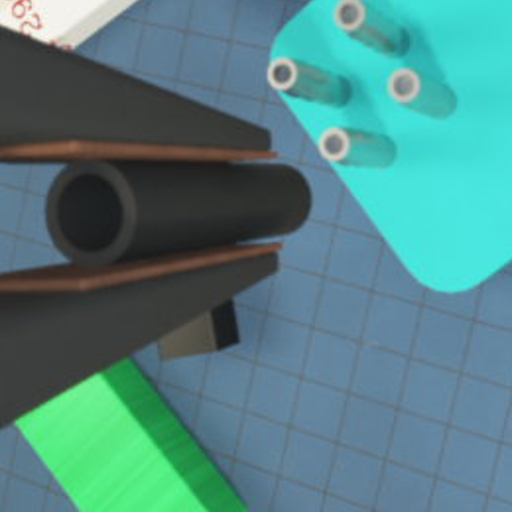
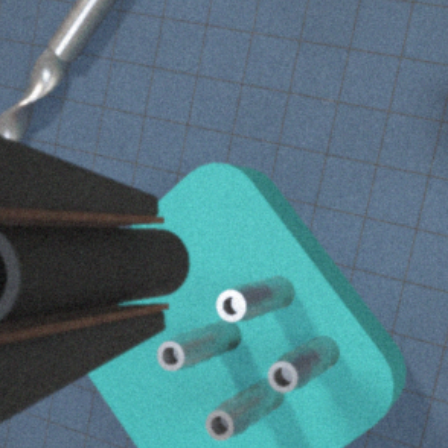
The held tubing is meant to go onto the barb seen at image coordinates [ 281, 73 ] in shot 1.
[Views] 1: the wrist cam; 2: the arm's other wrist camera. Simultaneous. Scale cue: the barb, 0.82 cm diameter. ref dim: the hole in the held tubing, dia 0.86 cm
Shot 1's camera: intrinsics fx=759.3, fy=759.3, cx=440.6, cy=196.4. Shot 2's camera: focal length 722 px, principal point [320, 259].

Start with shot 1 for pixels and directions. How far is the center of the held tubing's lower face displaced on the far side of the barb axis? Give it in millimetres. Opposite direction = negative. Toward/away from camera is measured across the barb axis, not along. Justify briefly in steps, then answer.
Shot 1: leading end at [279, 199], barb at [281, 73]
Shot 2: leading end at [159, 262], barb at [282, 377]
Let g be the gap along the axis, d the offset away from shot 1's camera, and s the offset downward in shot 1
s ≈ 22.3 mm
In shot 1 it looks -5.6 mm out along the axis: 0.46 g + 0.88 d - 0.14 s = -5.6
In shot 2 it looks 8.0 mm out along the axis: 0.4 g - 0.67 d - 0.62 s = 8.0
Solving: g = 26.6 mm, d = -16.7 mm
Final answer: -16.7

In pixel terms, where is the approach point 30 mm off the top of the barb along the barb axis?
[198, 45]

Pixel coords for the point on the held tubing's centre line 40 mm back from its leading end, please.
[110, 211]

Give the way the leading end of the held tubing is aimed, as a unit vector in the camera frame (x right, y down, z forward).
[0.27, -0.03, 0.96]

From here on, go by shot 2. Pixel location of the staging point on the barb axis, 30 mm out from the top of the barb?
[219, 415]

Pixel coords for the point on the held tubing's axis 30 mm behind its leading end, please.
[49, 270]

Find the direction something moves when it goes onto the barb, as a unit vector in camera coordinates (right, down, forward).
[0.30, -0.06, 0.95]

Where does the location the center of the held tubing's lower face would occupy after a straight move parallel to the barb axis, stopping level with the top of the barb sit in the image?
[224, 254]

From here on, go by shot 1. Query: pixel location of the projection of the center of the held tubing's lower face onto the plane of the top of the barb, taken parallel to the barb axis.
[340, 198]

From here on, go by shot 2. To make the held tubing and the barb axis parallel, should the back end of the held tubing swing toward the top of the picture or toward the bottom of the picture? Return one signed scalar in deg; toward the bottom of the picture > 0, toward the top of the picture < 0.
1

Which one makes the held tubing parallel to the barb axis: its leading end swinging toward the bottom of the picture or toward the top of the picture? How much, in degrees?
Up, 1°
